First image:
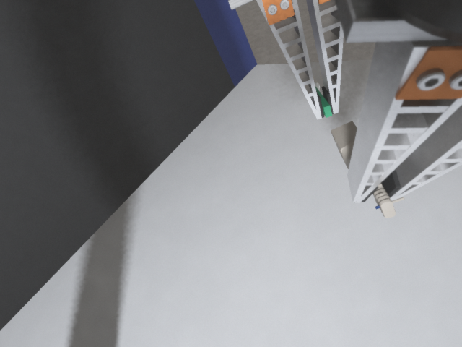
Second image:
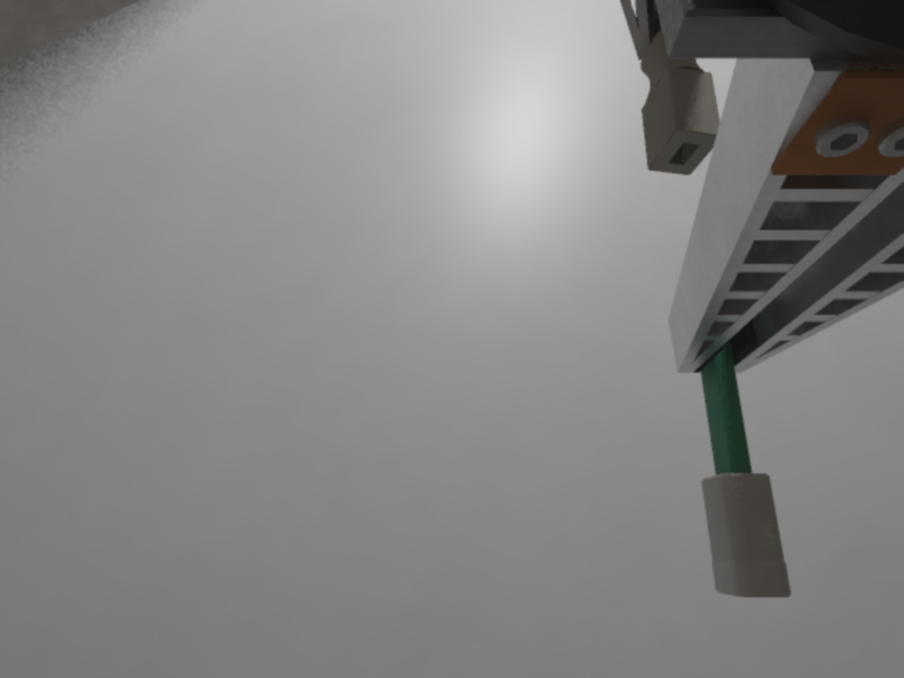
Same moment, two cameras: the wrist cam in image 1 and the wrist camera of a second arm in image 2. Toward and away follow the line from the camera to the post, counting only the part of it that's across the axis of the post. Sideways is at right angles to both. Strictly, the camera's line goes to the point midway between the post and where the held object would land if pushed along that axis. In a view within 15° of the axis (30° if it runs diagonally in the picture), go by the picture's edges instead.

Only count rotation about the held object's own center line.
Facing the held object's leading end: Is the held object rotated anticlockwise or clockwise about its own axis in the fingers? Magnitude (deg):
Clockwise, 28.1 degrees

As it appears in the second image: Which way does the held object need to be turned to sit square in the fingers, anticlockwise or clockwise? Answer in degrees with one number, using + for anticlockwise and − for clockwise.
28.1
